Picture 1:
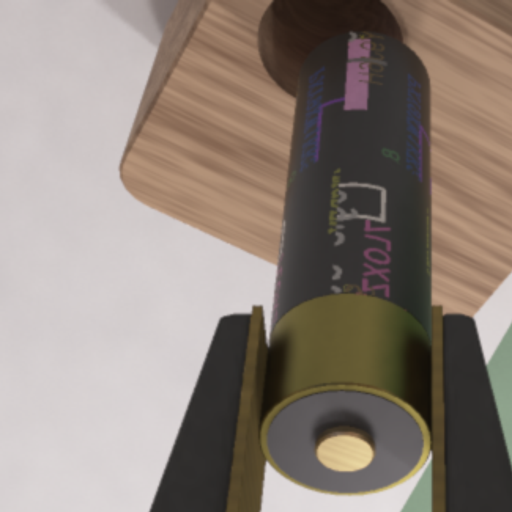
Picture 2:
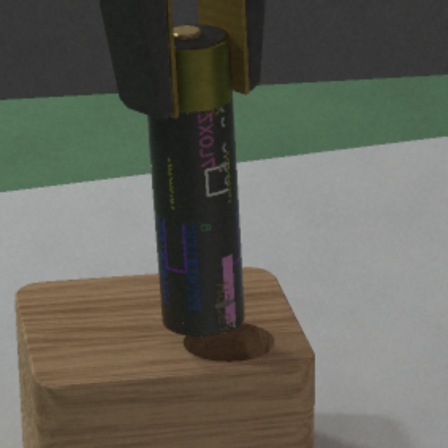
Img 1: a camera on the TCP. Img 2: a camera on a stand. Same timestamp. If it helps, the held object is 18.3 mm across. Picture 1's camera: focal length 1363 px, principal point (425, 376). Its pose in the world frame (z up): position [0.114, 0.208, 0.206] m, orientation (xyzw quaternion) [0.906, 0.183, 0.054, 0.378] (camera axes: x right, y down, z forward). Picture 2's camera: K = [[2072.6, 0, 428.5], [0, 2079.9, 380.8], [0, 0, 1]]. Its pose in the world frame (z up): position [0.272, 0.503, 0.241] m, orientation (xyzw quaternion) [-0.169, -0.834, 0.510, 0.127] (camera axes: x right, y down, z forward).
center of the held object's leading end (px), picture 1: (364, 87)
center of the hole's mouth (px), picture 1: (330, 46)
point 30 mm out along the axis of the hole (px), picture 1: (309, 174)
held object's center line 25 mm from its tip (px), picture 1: (358, 202)
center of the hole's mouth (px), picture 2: (229, 341)
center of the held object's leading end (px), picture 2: (203, 319)
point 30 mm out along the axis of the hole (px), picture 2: (228, 216)
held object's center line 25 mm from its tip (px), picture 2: (197, 215)
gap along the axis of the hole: 6 mm
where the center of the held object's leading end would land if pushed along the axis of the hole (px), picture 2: (204, 344)
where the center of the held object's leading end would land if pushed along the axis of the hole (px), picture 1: (367, 63)
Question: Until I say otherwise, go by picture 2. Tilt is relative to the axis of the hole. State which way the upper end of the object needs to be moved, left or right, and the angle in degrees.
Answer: Right, 3 degrees
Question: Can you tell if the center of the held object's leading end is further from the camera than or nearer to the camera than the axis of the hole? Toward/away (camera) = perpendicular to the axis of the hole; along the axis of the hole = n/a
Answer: nearer
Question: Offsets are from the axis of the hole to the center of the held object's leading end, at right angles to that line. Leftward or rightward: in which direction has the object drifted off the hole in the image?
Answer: Leftward
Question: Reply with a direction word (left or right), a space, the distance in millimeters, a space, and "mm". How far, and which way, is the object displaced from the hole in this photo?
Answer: left 6 mm
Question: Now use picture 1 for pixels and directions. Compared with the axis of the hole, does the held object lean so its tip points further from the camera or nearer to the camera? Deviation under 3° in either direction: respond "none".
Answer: none
